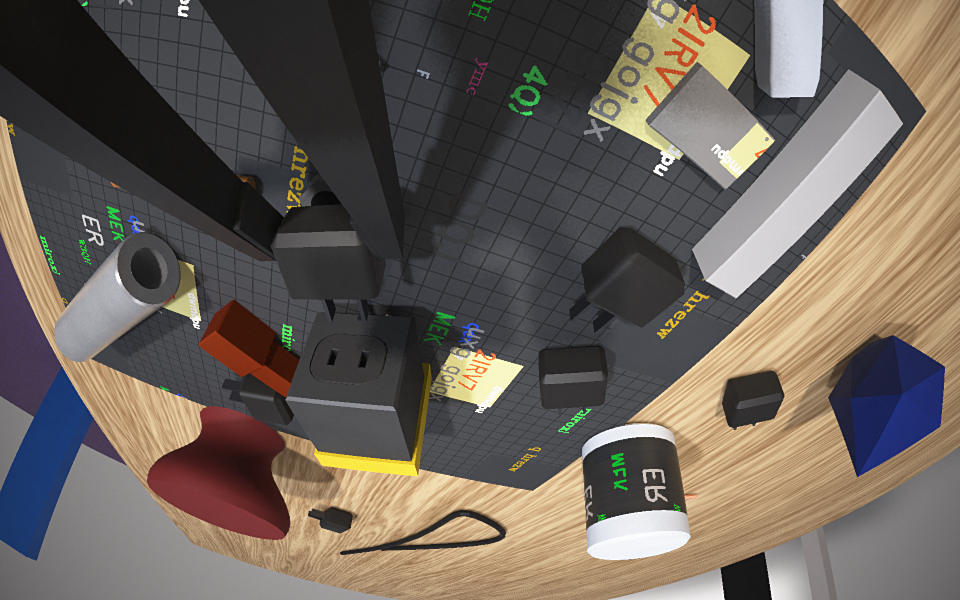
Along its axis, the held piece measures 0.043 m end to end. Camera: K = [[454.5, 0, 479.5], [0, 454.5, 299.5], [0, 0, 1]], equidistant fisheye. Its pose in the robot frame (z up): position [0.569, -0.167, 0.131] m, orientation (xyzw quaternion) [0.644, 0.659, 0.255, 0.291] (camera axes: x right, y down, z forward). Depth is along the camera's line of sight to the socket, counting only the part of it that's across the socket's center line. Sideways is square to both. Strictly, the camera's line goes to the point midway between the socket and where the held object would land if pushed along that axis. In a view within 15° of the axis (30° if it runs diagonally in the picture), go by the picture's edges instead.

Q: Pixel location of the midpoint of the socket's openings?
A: (348, 357)
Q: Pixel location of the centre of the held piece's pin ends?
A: (349, 316)
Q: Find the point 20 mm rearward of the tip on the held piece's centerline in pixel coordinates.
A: (336, 274)
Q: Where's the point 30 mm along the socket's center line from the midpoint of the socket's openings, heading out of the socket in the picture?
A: (329, 303)
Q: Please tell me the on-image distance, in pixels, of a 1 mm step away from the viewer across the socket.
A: 2.0
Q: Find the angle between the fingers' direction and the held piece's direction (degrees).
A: 33°
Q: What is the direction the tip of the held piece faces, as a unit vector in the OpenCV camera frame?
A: [0.00, 0.70, 0.71]
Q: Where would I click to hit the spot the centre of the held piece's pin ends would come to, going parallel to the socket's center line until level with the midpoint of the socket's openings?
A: (359, 349)
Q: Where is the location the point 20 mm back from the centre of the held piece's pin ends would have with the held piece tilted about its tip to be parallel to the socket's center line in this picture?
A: (336, 274)
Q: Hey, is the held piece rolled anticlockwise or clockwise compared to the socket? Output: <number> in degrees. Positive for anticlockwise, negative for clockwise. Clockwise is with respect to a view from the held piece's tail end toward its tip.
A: 3
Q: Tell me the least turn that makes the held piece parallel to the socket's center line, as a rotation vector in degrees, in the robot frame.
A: [0, 0, 0]
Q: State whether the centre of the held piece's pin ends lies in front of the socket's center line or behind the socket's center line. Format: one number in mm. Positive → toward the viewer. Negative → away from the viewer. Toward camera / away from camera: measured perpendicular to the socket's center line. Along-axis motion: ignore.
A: -2.3
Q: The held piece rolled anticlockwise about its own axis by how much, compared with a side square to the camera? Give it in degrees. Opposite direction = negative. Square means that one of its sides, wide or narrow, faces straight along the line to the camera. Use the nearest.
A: -24
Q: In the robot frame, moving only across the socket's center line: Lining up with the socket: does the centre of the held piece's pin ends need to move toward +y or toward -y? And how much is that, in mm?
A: -y, 3.5 mm
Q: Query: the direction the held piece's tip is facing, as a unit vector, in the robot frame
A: [1.00, 0.00, 0.00]
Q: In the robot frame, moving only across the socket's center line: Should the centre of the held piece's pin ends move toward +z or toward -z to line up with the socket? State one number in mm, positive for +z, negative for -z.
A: 4.5
